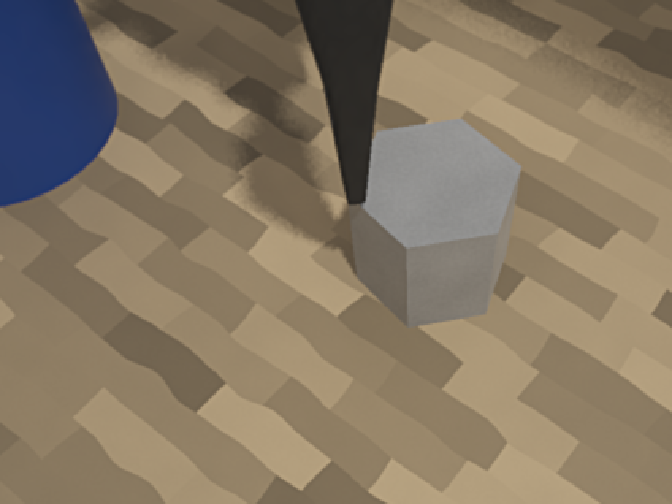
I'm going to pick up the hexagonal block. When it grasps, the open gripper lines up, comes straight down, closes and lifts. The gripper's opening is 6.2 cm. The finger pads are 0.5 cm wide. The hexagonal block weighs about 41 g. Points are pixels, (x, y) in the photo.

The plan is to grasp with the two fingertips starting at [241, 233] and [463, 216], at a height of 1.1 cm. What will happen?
A finger hits the hexagonal block on the way in.
